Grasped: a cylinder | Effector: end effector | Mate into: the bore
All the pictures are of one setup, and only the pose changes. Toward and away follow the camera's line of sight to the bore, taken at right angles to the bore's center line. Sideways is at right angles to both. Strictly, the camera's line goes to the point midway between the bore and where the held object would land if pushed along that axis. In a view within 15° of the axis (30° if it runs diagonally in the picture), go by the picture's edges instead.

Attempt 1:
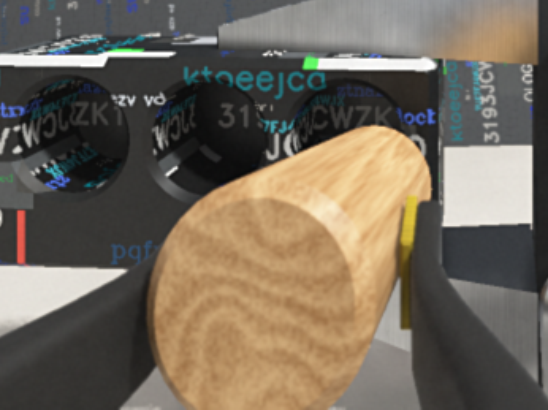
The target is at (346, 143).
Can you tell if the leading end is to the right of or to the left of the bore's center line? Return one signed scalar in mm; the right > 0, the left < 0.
10.8
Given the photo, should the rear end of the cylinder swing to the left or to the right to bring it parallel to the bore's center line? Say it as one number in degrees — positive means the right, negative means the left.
6.7
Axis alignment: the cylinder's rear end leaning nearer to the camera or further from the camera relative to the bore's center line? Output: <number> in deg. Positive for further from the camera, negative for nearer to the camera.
-11.4
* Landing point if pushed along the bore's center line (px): (384, 160)

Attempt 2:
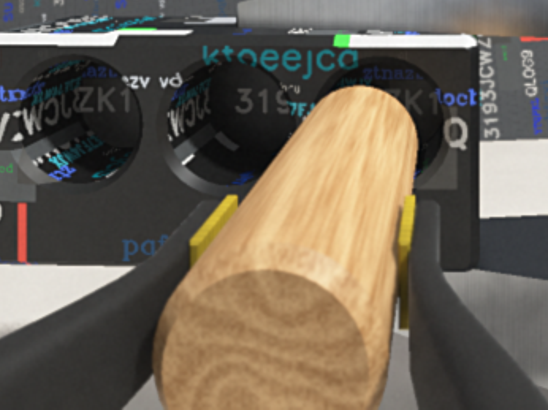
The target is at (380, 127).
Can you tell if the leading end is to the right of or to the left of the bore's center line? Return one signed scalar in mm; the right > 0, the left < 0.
-3.0
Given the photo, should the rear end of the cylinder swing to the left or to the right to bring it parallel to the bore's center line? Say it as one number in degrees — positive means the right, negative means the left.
-1.5
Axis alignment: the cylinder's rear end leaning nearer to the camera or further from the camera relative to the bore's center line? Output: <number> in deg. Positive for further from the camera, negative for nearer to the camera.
-0.8
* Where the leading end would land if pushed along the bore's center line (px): (362, 136)

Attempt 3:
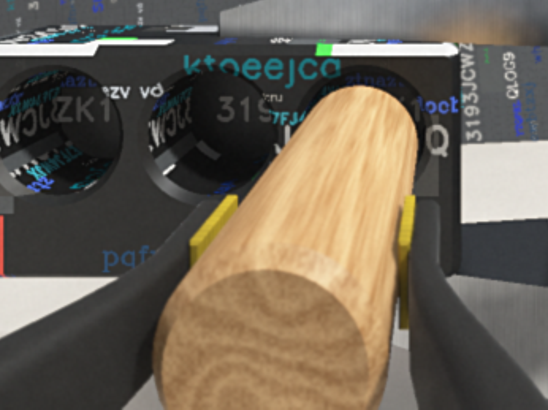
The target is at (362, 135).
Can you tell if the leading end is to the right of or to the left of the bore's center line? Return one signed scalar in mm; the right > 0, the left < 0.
0.0
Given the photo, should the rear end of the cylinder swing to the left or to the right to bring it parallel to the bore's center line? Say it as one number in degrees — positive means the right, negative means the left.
0.0
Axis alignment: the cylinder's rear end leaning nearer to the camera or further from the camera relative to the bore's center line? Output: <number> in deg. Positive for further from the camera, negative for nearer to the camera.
0.0
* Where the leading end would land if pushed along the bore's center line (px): (362, 135)

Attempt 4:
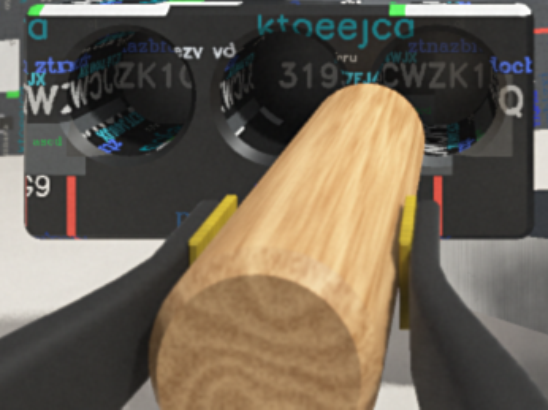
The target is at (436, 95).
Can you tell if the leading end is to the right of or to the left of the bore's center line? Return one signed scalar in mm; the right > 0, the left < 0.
-13.6
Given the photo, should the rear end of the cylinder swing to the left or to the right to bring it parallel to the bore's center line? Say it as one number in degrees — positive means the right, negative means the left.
1.7
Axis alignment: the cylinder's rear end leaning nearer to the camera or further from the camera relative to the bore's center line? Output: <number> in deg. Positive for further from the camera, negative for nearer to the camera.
1.2
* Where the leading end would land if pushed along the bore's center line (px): (369, 133)

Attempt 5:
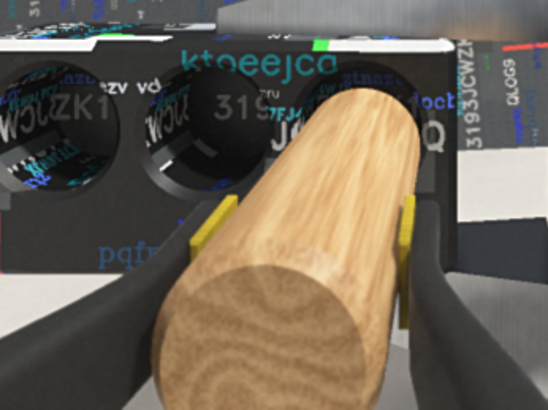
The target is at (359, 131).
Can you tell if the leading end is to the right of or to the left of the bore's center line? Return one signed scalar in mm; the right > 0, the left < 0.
2.1
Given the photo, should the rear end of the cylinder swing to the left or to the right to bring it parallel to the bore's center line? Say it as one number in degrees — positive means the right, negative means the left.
0.5
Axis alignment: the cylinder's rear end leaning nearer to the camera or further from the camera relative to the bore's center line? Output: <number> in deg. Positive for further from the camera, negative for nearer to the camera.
0.3
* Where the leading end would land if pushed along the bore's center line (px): (365, 138)

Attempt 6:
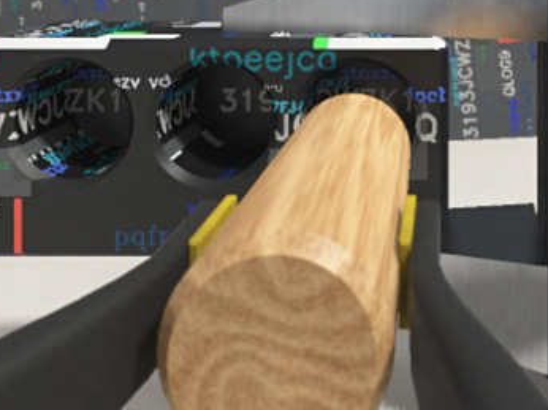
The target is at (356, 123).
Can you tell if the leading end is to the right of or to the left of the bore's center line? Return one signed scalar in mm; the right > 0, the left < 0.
1.8
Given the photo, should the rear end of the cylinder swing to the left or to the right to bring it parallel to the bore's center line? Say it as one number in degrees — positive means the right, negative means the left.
-0.7
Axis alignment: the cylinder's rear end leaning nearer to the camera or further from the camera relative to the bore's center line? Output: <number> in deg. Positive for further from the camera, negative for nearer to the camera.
-3.1
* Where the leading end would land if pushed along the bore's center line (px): (361, 129)

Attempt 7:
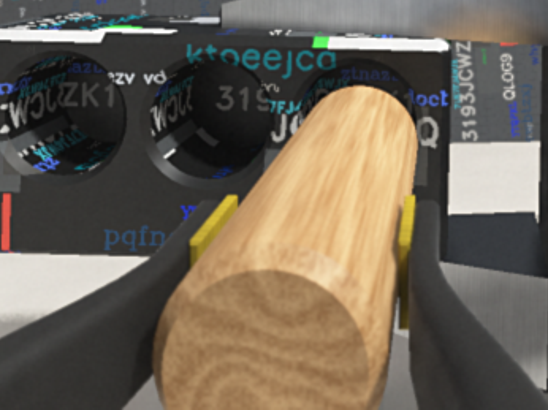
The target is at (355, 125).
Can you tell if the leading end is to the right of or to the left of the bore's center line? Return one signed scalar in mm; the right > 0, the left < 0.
2.6
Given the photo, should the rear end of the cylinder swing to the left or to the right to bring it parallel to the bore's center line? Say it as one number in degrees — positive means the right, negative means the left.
-0.3
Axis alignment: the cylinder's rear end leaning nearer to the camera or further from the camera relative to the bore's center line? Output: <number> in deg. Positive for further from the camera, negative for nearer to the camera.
0.0
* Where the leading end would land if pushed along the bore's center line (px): (366, 127)

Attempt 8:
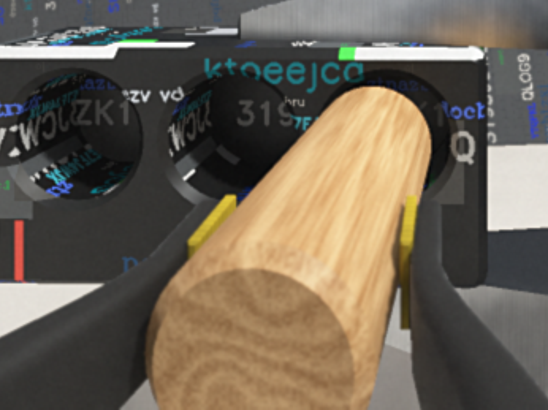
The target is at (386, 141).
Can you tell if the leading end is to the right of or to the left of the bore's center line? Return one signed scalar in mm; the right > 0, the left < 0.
-2.6
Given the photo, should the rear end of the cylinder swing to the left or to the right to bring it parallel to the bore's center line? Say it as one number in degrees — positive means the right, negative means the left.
2.5
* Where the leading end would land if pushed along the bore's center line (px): (374, 141)
